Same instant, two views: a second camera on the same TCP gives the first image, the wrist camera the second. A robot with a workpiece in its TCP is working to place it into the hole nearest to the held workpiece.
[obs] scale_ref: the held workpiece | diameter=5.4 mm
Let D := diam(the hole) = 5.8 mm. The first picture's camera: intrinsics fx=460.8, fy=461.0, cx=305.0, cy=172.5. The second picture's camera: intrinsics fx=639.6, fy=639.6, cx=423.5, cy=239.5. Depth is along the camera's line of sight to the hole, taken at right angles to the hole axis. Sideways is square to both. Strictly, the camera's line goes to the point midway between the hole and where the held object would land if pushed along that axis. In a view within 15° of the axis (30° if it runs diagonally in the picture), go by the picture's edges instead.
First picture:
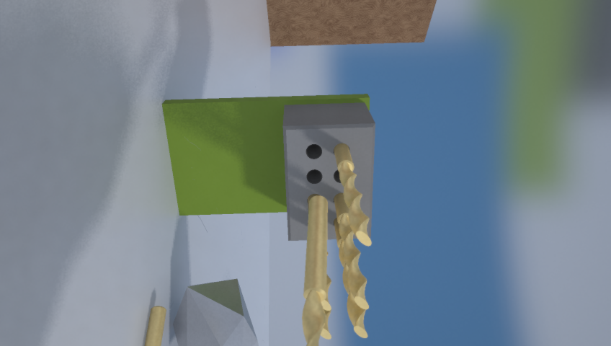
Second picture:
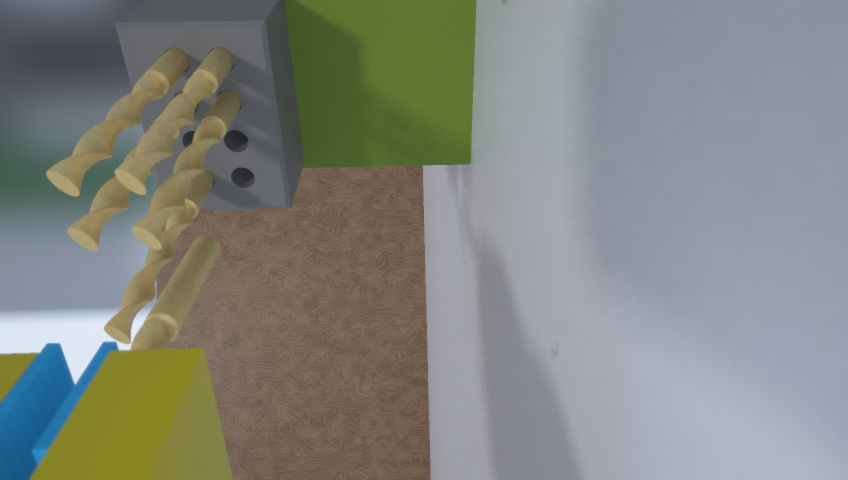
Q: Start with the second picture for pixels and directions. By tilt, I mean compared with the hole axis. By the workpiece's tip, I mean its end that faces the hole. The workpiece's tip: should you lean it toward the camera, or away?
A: toward

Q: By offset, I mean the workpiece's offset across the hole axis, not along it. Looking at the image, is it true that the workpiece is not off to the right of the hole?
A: Yes

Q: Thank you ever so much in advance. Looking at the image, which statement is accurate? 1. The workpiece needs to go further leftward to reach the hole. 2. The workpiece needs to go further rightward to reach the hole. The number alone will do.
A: 2

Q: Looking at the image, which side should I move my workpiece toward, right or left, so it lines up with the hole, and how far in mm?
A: Right, 1.0 mm

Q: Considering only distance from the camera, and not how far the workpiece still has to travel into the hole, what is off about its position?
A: It is too close to the camera
